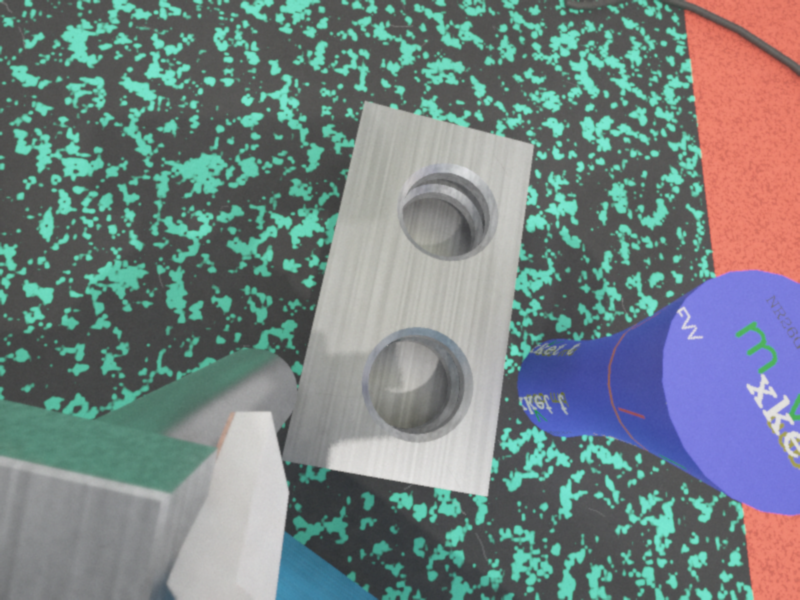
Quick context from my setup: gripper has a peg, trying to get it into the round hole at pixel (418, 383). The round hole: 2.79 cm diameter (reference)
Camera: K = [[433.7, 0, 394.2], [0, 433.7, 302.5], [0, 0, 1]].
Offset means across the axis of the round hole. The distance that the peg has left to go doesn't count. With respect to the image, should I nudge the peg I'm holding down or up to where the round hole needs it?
up
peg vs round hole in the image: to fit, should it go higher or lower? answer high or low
high
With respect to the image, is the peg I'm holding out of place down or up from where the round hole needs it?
down
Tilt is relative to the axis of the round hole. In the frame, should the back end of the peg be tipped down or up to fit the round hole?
up
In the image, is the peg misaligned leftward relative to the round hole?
Yes
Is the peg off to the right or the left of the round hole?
It's off to the left.
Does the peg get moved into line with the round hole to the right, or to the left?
right
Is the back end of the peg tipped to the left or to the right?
left
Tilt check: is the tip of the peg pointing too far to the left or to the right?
right
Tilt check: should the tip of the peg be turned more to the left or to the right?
left
